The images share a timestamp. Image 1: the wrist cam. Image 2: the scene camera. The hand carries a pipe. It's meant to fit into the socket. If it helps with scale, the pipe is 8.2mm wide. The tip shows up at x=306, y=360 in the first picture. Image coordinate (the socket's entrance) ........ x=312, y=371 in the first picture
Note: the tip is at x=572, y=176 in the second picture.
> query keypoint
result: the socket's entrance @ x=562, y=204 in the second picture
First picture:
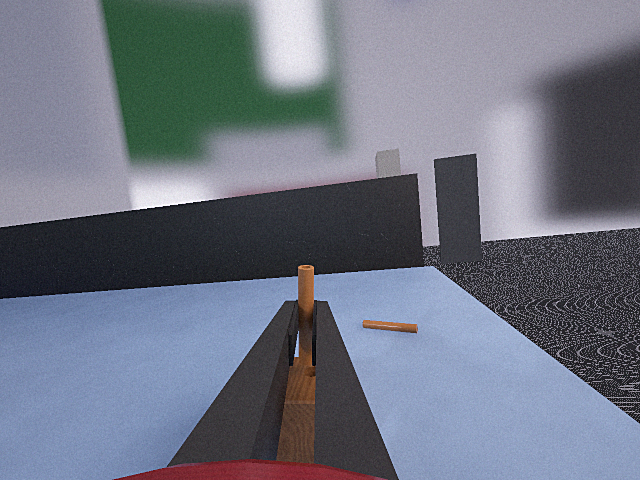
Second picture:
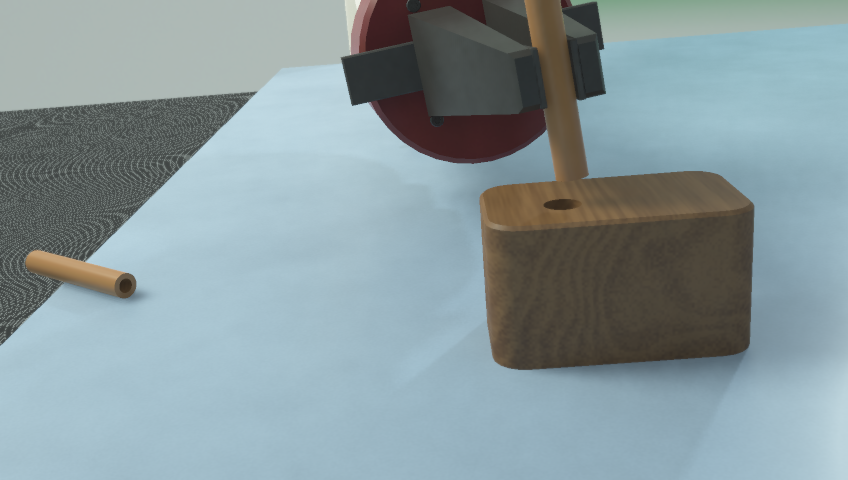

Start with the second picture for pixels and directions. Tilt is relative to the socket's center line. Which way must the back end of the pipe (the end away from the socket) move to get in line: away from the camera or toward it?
Toward it
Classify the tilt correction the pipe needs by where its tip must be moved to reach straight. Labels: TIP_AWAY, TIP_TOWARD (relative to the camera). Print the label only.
TIP_AWAY
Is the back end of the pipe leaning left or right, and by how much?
Left, 8°
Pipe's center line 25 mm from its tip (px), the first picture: x=306, y=317
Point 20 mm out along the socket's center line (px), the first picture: x=308, y=336
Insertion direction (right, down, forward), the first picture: [0.11, 0.99, 0.10]
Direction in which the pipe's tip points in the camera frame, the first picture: [-0.01, 0.99, 0.17]
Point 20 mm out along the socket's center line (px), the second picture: x=559, y=125
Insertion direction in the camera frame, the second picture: [0.08, 0.95, 0.32]
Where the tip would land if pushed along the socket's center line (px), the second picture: x=573, y=202
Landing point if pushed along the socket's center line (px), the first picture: x=307, y=372
